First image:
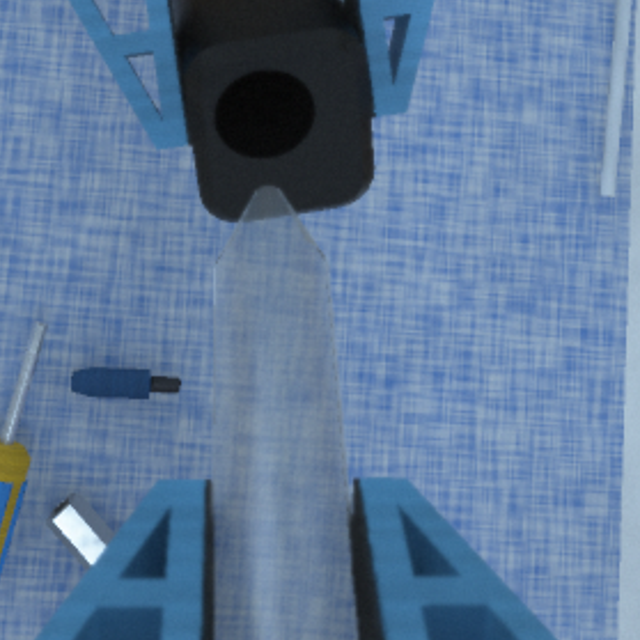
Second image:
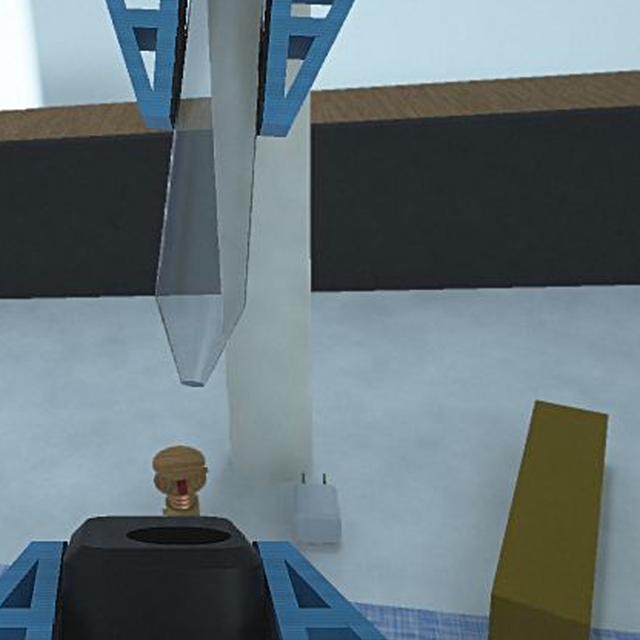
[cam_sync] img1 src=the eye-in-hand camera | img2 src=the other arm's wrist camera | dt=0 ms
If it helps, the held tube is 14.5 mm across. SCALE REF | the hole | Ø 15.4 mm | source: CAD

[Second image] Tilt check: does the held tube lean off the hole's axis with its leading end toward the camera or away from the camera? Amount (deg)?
toward, 13°
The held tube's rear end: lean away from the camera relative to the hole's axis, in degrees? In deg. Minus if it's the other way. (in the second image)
13
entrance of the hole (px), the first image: (264, 114)
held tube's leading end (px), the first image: (268, 195)
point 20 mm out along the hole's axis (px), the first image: (284, 188)
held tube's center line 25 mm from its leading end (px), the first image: (274, 353)
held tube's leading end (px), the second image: (192, 384)
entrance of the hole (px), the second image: (178, 535)
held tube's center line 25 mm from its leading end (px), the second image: (206, 234)
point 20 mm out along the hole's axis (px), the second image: (176, 394)
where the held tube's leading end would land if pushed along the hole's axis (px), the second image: (195, 535)
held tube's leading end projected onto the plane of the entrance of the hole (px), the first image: (248, 115)
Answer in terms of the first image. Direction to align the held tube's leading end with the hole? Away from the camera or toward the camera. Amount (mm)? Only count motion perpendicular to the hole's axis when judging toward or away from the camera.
away, 0.7 mm
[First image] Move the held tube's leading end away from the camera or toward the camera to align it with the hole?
away
